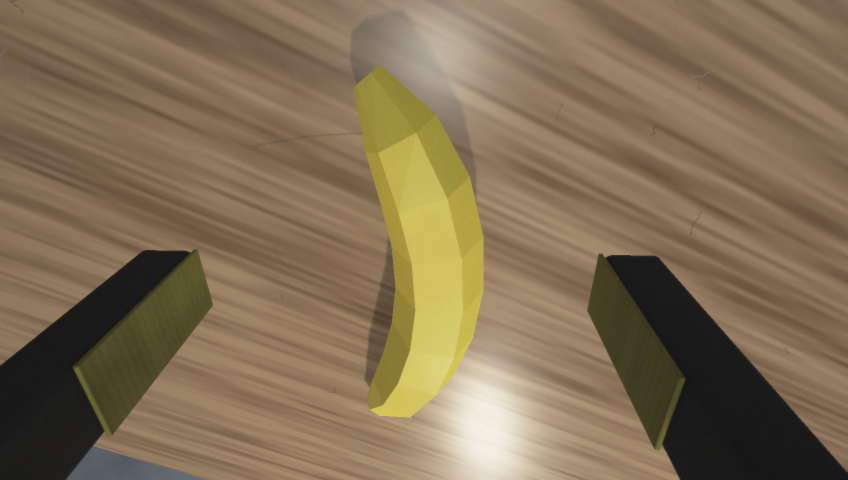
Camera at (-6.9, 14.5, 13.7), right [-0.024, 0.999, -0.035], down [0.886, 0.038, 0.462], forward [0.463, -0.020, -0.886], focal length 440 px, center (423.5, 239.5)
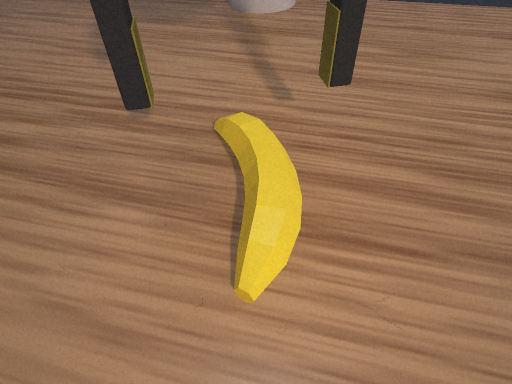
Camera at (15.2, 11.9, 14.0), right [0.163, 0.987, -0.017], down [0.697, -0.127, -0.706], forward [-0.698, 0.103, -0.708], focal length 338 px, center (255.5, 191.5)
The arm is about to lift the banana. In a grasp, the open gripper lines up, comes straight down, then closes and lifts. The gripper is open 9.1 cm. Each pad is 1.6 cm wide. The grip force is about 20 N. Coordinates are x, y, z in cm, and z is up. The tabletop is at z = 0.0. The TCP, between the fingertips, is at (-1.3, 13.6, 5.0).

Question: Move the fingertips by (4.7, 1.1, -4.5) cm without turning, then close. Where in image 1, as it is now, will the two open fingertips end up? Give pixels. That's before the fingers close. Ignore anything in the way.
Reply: (316, 319) and (558, 323)

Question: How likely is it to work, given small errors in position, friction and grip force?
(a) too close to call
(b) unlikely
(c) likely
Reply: c

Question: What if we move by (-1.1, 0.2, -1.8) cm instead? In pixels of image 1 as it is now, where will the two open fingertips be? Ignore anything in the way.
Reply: (237, 204) and (588, 207)

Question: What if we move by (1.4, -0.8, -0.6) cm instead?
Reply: (199, 306) and (544, 312)
